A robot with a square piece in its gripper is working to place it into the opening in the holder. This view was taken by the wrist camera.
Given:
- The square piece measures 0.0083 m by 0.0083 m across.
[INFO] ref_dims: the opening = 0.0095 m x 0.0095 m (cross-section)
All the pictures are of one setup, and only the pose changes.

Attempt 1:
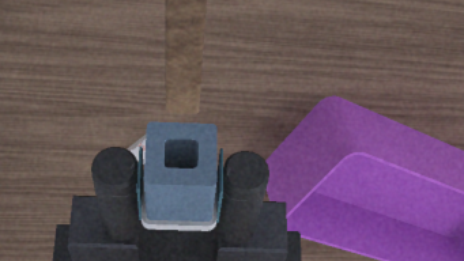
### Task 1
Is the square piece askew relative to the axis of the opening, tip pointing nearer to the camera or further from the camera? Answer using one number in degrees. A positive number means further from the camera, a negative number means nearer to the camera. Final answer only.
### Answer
0
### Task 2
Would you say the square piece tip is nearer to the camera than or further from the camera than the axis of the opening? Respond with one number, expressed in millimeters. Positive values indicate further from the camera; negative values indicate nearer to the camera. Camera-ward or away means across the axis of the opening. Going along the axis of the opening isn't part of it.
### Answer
0
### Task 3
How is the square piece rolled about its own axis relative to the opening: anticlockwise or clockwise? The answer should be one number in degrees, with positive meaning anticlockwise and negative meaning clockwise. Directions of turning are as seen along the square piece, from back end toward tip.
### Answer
0
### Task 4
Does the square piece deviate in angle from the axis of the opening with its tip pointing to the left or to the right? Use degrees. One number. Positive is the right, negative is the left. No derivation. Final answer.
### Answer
0
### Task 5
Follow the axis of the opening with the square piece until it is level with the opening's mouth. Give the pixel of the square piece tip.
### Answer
(181, 153)
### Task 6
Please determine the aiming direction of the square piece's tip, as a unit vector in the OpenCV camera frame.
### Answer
[-0.03, 0.45, 0.89]
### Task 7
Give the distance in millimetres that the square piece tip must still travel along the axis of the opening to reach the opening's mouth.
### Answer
27 mm

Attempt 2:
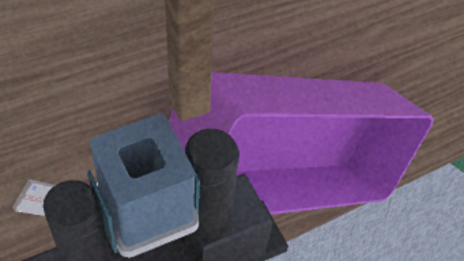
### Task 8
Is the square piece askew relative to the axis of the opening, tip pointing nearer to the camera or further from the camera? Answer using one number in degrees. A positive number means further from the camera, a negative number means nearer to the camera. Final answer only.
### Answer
0
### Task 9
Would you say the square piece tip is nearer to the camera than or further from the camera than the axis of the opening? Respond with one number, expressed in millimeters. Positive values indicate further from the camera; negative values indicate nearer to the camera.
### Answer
+14
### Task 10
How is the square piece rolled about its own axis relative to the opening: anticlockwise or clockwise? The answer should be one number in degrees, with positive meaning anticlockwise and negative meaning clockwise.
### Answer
-4
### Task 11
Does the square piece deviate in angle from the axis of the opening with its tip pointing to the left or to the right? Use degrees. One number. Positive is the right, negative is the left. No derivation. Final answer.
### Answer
+1
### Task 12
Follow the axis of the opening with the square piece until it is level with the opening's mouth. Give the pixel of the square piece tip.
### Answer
(189, 110)
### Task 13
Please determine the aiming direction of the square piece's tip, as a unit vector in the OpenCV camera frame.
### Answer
[0.00, 0.47, 0.88]
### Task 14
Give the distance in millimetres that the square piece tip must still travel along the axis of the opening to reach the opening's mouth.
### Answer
2 mm

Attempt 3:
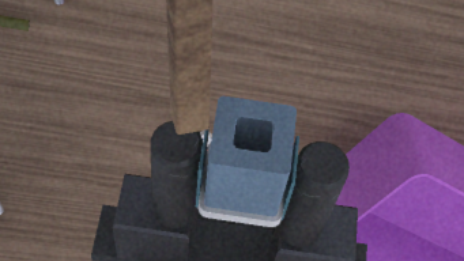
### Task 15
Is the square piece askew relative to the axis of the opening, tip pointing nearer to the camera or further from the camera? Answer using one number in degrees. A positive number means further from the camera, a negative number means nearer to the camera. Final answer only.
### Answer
-6
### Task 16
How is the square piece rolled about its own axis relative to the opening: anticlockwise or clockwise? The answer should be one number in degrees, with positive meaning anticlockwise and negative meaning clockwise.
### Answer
+21
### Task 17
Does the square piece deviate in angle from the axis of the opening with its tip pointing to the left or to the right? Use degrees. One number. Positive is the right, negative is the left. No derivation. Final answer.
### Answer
+2
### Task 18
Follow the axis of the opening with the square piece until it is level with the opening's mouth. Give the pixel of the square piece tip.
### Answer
(189, 127)
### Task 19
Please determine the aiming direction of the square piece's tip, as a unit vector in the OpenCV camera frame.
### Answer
[0.00, 0.55, 0.84]
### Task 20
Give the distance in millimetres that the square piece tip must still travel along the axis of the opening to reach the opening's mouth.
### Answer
3 mm

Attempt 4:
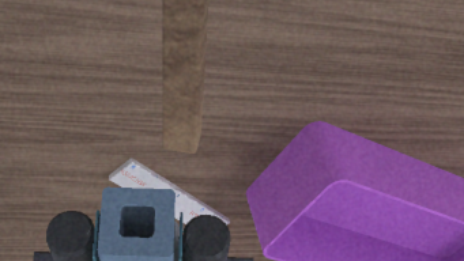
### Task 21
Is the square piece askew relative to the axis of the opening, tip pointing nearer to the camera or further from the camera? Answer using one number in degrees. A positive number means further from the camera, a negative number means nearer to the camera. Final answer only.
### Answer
-14
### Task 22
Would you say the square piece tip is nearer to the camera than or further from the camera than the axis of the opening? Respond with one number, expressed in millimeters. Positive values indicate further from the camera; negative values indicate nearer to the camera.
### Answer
+7
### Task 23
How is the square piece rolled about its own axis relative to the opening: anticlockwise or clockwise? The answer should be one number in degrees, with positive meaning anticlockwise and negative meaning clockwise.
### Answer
-10
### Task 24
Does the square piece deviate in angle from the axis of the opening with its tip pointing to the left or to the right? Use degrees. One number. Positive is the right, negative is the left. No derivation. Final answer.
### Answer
-1
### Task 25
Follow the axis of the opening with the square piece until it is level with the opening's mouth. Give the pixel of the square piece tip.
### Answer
(180, 196)
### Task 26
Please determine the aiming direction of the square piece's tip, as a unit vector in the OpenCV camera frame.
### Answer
[-0.03, 0.65, 0.76]
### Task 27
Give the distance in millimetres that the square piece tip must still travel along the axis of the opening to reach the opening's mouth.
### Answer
31 mm

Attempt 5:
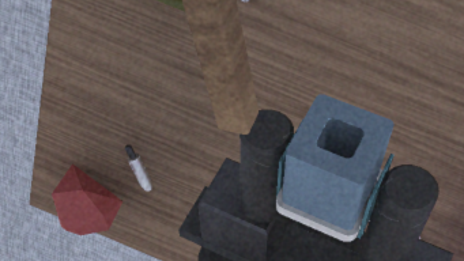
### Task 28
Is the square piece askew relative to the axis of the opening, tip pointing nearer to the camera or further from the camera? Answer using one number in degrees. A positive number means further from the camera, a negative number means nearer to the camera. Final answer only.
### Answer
-3
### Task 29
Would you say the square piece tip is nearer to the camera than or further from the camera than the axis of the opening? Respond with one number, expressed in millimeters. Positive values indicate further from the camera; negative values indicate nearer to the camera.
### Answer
+2
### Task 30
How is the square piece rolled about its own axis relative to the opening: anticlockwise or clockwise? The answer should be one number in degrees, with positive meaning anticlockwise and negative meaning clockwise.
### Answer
+5
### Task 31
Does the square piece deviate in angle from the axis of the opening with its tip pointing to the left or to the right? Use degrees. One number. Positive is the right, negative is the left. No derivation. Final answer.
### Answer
+9
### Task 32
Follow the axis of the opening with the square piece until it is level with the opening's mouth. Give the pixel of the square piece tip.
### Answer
(238, 124)
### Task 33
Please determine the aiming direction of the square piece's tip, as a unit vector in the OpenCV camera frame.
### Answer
[0.20, 0.55, 0.81]
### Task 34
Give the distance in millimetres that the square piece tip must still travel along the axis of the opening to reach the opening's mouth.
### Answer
2 mm

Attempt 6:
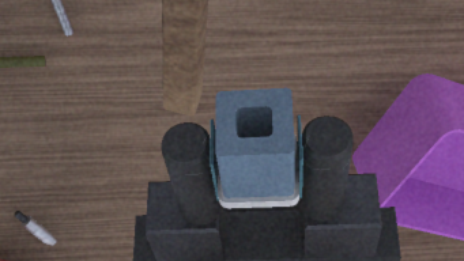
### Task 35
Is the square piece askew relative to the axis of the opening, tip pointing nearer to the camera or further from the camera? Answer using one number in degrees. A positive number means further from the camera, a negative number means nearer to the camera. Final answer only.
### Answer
+2
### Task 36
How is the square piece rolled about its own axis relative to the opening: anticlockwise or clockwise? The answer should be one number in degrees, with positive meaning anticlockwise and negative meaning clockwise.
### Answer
-14
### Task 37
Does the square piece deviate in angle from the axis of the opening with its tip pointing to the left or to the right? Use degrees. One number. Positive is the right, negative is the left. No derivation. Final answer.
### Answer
-8
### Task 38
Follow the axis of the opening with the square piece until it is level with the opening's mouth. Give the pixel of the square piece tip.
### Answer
(188, 126)
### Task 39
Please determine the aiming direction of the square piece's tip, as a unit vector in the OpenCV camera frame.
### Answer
[-0.03, 0.45, 0.89]
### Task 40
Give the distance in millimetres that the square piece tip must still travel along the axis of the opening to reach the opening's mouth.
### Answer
12 mm
